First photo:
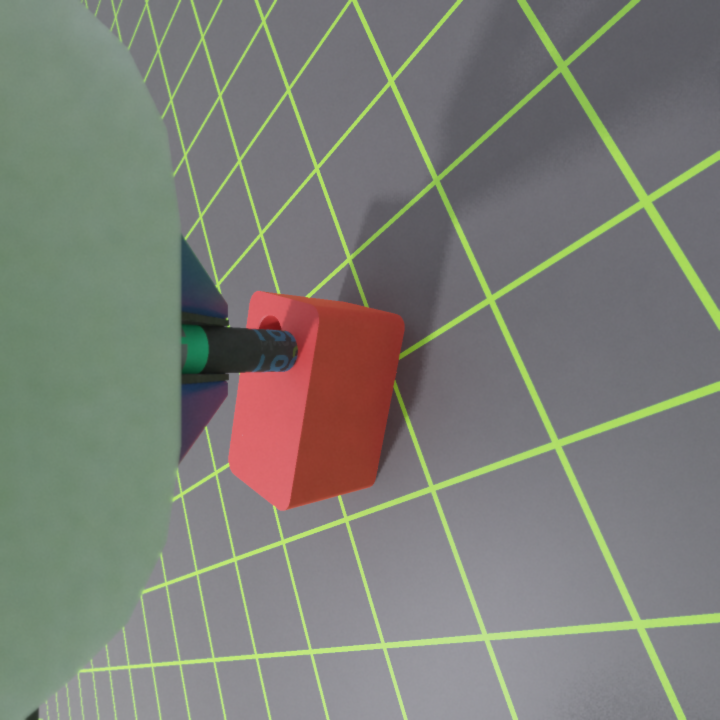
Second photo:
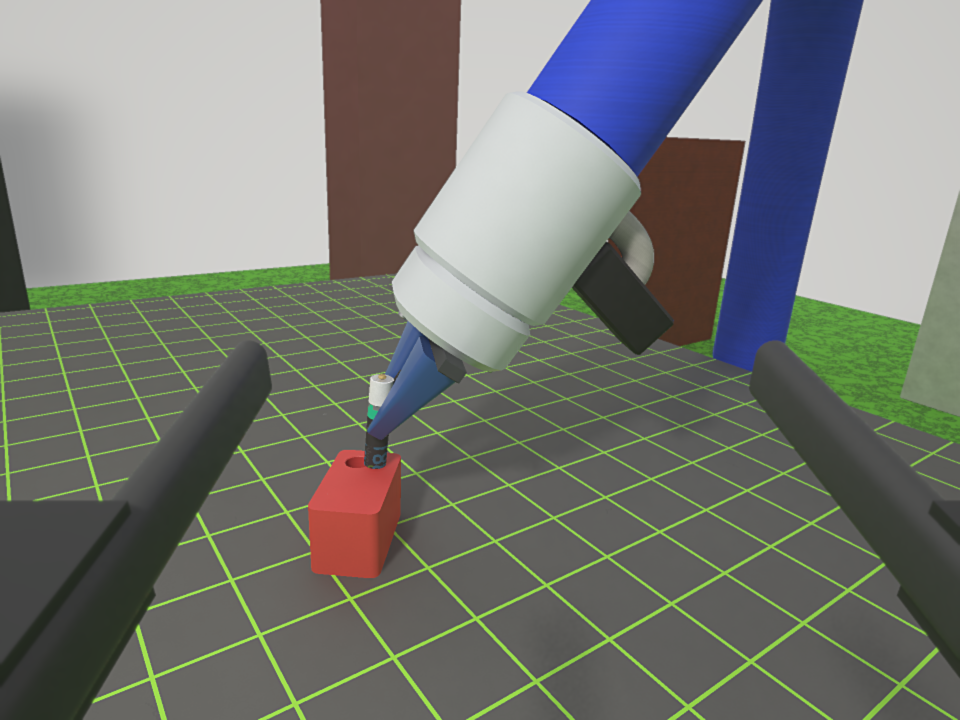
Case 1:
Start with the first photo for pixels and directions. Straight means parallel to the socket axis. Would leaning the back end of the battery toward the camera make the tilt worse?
Yes
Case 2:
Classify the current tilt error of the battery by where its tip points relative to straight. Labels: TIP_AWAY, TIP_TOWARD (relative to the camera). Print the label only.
TIP_AWAY
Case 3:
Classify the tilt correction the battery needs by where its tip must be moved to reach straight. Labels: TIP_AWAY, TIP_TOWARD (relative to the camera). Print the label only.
TIP_TOWARD
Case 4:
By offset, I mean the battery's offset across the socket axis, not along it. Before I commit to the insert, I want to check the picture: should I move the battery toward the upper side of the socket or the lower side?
Move it toward the upper side in the picture.
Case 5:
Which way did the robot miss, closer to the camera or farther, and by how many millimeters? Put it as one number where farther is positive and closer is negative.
-8.2 mm
